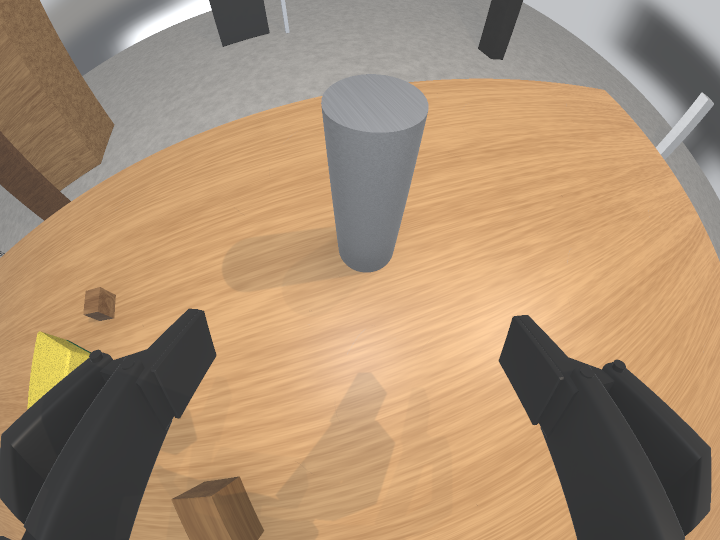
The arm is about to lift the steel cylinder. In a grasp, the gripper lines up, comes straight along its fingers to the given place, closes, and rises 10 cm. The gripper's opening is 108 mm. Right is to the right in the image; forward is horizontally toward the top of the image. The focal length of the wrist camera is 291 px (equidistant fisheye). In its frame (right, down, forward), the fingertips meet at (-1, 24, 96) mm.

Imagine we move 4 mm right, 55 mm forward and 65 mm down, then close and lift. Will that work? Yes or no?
No
